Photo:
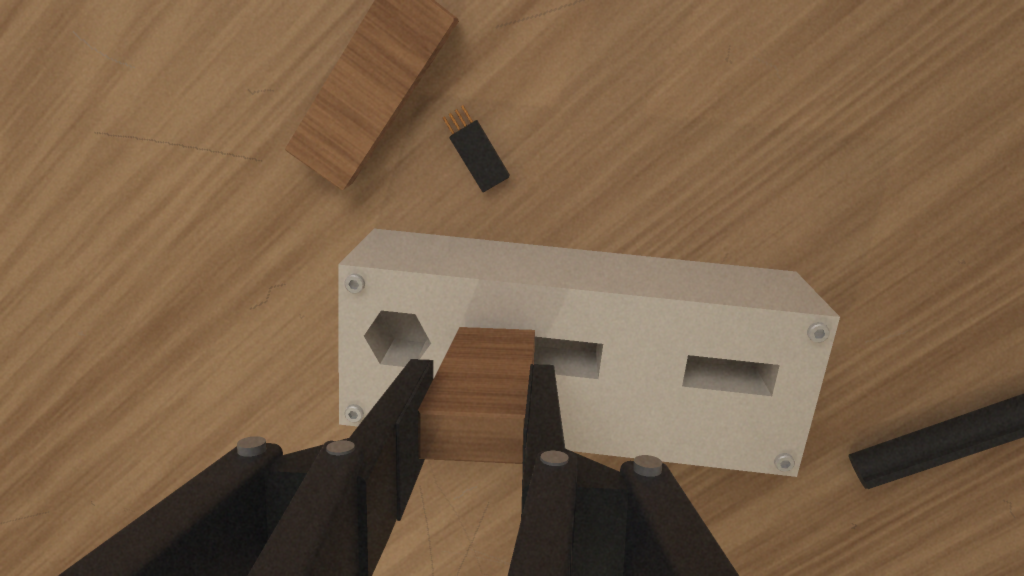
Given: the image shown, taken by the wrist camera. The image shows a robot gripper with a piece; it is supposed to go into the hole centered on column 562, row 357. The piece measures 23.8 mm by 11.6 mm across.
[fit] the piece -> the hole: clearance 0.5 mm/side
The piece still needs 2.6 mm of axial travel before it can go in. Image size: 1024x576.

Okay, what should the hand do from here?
Swing the piece's rear end 8° to the far side, pivoting on its tip. Twist it 4° clockwise, as seen from its rear end. Shift the piece 21 mm right and 3 mm to the far side. Then push it straight in.

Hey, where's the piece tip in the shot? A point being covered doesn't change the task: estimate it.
[496, 345]

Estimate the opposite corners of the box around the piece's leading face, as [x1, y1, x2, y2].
[461, 328, 532, 362]

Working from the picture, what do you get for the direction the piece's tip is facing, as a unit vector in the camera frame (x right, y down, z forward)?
[0.06, -0.21, 0.98]

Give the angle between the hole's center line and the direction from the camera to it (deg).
26°

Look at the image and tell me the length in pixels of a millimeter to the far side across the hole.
2.8

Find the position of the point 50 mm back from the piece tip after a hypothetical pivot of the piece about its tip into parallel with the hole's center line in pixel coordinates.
[478, 430]

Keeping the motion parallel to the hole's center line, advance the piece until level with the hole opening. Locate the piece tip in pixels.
[497, 342]
